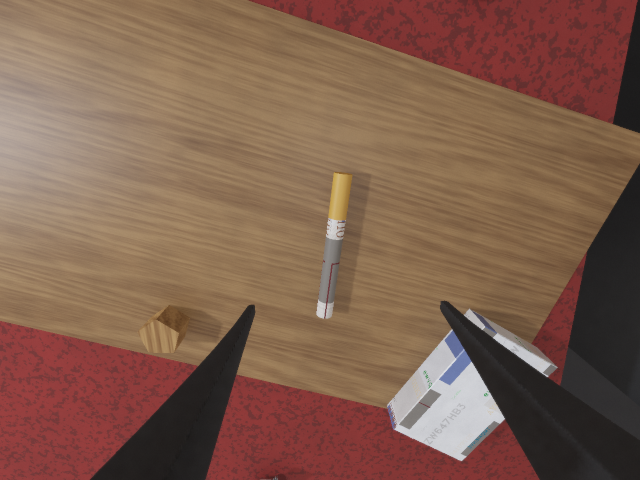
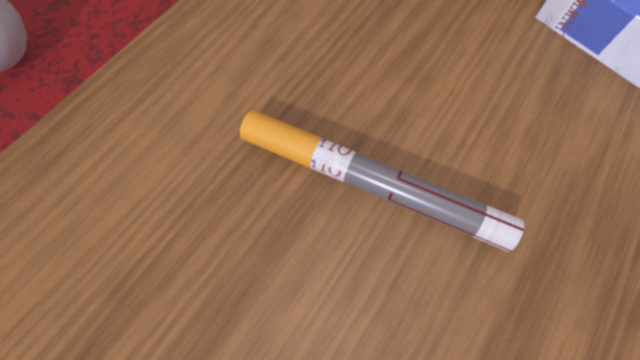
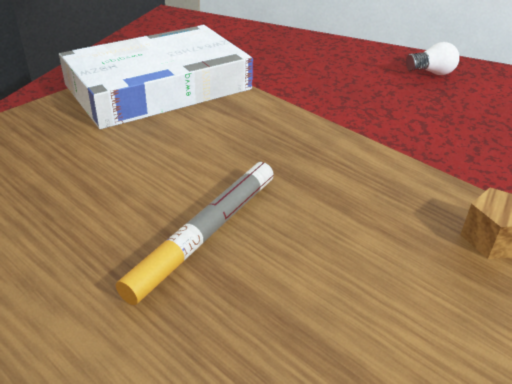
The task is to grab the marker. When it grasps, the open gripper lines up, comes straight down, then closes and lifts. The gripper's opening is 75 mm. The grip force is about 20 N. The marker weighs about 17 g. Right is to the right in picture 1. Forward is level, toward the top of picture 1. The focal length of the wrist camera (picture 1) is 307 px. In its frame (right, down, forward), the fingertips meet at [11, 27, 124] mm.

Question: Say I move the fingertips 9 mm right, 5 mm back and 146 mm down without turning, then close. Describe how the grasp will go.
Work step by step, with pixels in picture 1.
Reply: Open fingertips: [299, 224] and [386, 222]
Their height above the table: 22 mm
Way in: clear.
Between the pads: nothing. They close 6 mm short of it.
Answer: The fingers miss it, and close on air.
